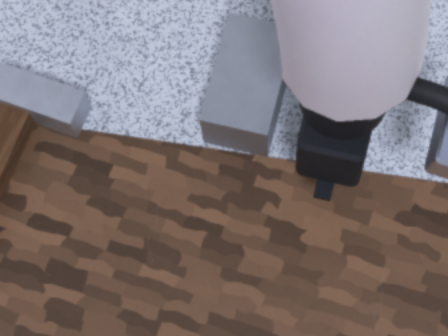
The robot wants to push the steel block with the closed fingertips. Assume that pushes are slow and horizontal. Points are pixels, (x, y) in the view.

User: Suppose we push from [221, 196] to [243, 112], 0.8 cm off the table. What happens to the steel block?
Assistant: It slides along with almost no turn.

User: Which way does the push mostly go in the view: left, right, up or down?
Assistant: up
